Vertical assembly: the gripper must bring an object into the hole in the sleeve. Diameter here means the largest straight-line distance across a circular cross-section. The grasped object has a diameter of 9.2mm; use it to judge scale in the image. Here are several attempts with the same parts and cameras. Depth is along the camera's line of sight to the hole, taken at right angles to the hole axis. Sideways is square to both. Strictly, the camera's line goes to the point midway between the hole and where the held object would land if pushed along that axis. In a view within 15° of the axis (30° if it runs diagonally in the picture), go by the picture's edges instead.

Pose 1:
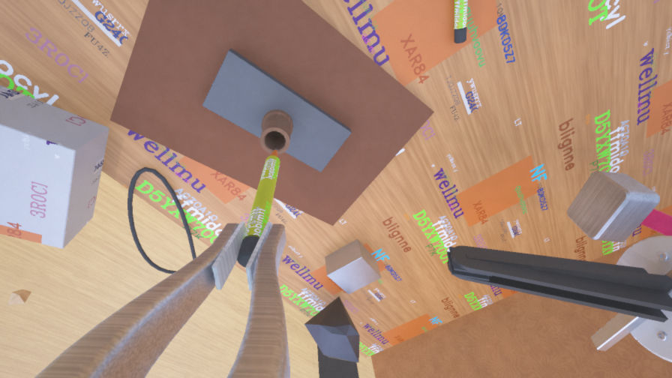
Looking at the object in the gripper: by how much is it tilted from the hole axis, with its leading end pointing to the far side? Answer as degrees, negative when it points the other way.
0.9
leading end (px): x=276, y=148
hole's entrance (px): x=275, y=141

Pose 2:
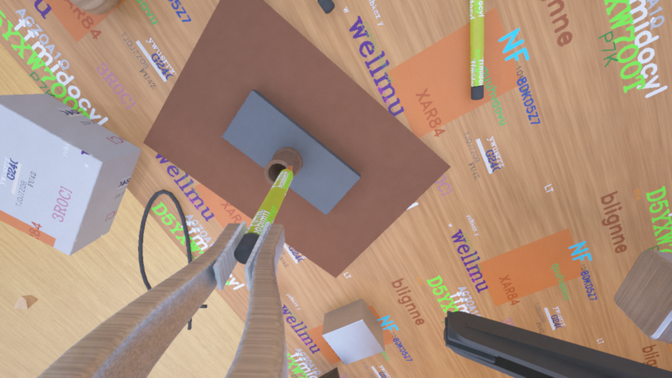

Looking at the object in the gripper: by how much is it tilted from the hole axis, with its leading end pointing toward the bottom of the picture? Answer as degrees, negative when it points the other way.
-3.1
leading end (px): x=291, y=165
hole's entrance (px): x=278, y=173

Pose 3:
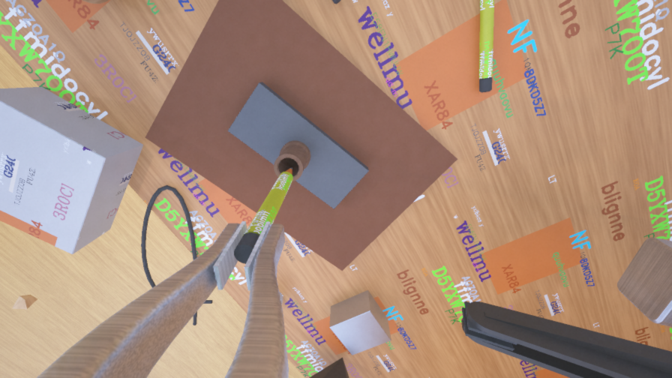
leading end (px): x=291, y=168
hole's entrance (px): x=288, y=168

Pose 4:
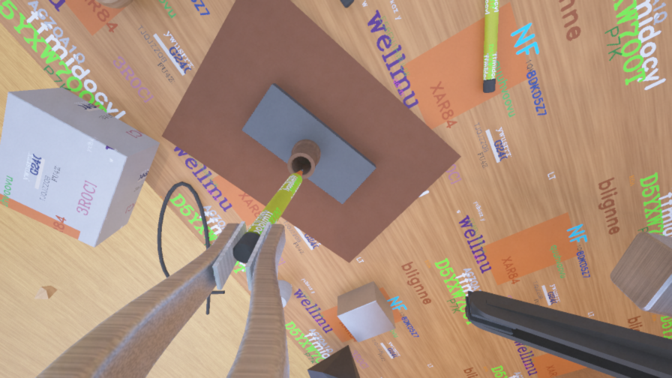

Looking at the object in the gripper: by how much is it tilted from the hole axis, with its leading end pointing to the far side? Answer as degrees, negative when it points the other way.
0.5
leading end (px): x=302, y=170
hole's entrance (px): x=301, y=166

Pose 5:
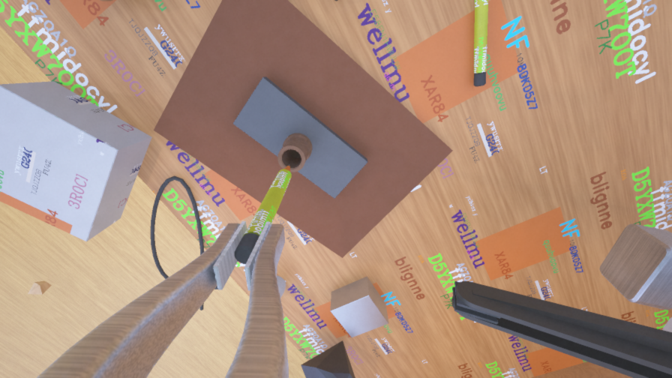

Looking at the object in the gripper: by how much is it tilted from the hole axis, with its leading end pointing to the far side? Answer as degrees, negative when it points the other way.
0.5
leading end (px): x=289, y=165
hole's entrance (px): x=291, y=159
